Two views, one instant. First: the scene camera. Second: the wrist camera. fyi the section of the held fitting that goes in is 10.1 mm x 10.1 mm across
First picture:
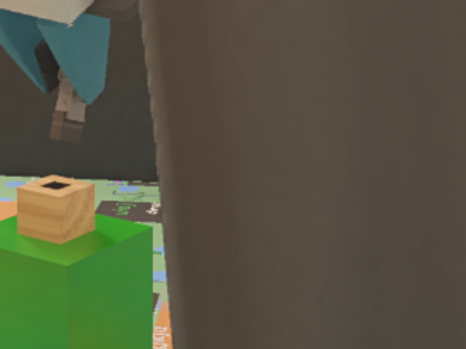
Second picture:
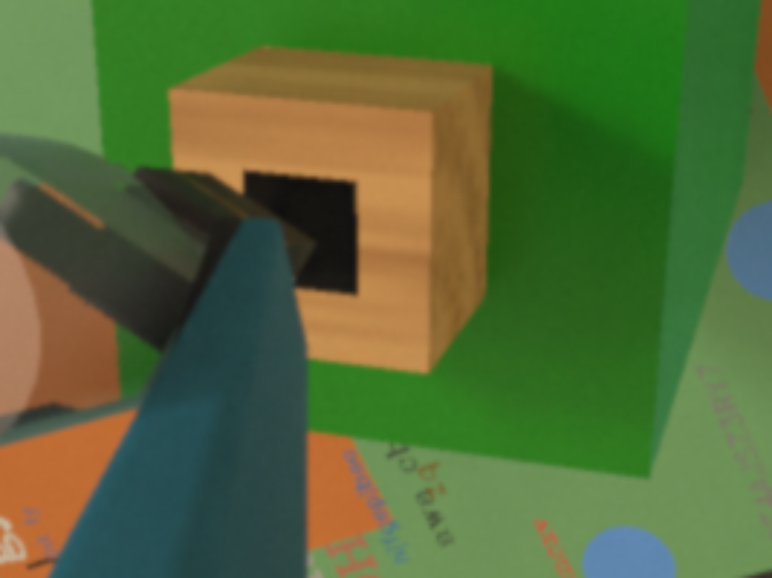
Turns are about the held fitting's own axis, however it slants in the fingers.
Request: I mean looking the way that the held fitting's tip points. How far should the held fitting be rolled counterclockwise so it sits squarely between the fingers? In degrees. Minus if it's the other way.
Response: 28.7
